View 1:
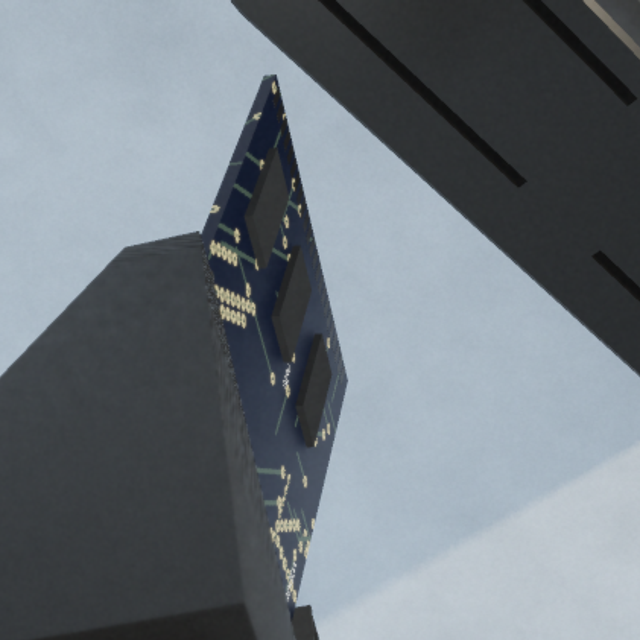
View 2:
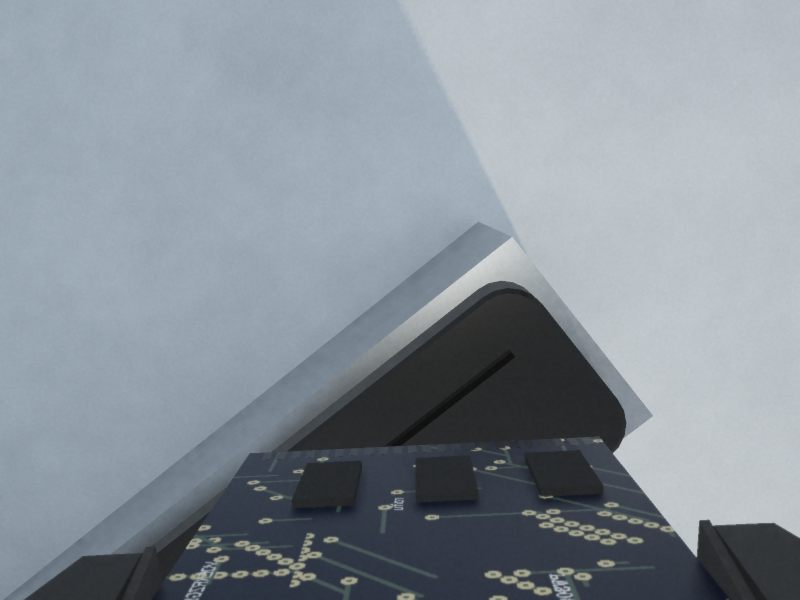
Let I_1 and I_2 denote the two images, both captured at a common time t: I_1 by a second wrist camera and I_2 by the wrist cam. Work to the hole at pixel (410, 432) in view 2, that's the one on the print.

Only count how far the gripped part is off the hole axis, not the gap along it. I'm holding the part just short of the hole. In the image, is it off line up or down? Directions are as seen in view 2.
up
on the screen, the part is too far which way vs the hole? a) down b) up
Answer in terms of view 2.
b
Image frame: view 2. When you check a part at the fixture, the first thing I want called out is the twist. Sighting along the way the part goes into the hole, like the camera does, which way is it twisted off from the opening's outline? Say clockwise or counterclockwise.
clockwise
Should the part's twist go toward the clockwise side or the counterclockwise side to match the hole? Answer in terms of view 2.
counterclockwise
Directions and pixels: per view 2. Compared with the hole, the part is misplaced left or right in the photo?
Right
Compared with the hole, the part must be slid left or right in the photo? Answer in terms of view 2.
Left
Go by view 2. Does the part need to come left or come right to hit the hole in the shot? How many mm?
Left, 2.5 mm
